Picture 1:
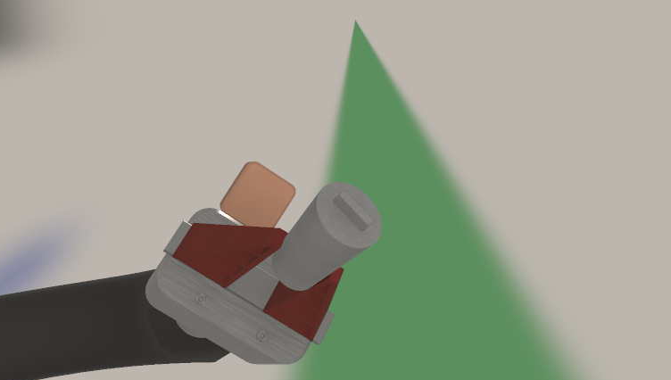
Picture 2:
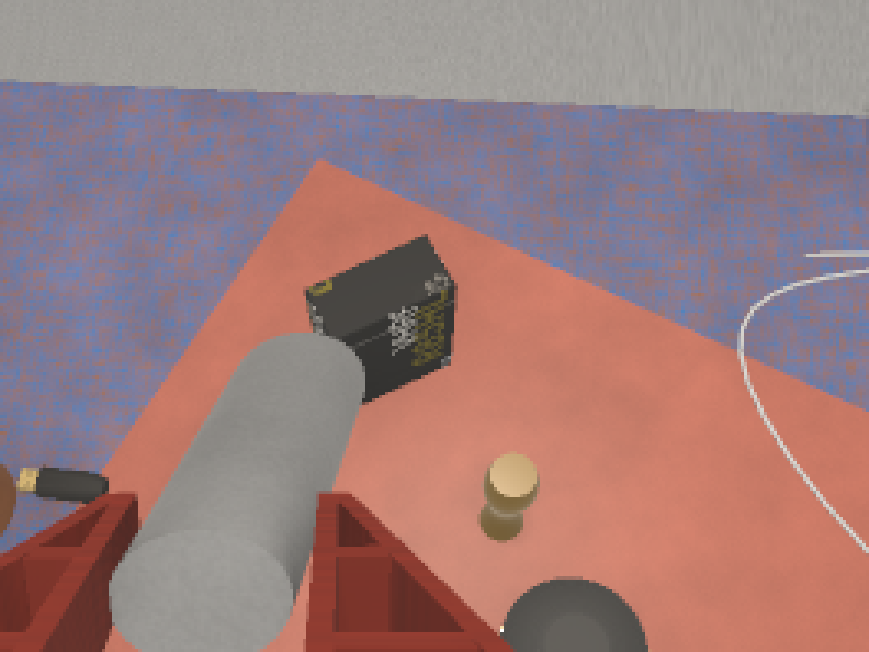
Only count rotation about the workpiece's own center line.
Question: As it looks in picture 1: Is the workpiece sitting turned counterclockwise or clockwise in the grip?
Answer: clockwise
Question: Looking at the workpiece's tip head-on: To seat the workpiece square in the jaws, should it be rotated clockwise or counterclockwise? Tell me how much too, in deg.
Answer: counterclockwise, 18°
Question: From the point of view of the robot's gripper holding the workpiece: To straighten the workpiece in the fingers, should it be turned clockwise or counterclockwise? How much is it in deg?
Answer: clockwise, 18°
